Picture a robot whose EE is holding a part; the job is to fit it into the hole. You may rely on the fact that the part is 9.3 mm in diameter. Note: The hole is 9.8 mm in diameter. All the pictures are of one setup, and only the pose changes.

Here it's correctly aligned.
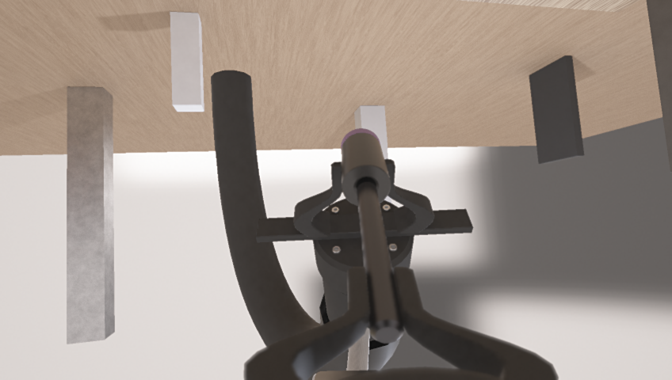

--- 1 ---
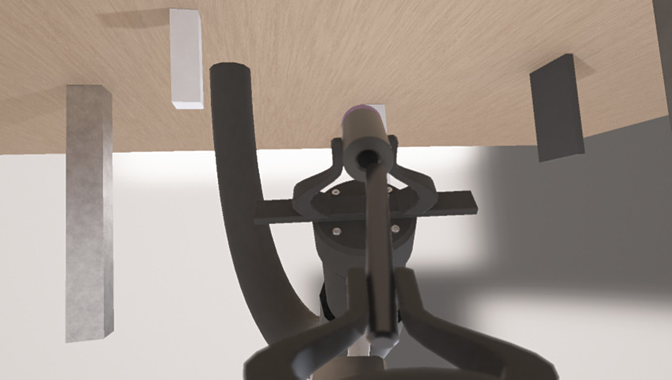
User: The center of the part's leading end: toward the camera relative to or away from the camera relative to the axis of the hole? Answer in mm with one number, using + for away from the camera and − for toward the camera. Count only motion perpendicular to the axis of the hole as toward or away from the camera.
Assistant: 4
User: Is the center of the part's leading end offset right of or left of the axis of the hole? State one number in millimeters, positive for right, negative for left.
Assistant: 3
